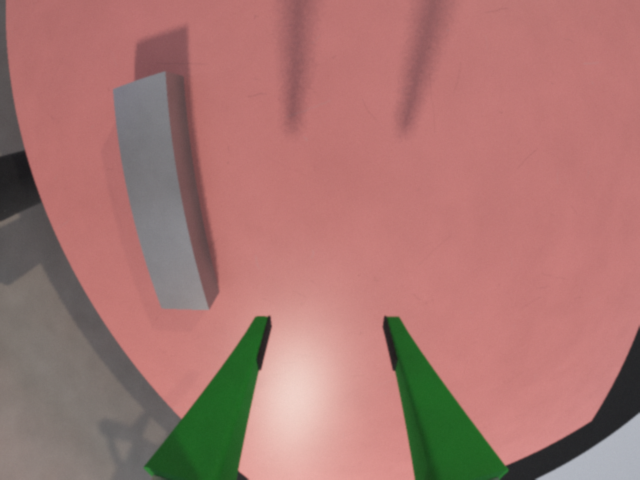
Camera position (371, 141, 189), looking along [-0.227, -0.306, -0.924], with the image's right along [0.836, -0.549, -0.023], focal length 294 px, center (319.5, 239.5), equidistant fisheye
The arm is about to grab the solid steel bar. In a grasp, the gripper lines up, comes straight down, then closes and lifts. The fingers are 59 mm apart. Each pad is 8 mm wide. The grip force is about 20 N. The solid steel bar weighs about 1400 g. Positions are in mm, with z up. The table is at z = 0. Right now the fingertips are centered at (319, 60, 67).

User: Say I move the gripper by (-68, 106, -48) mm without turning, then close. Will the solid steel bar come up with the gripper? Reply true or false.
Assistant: true

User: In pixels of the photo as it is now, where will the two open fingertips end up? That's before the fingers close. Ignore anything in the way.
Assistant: (124, 206) and (194, 202)

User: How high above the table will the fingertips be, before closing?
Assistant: 19 mm
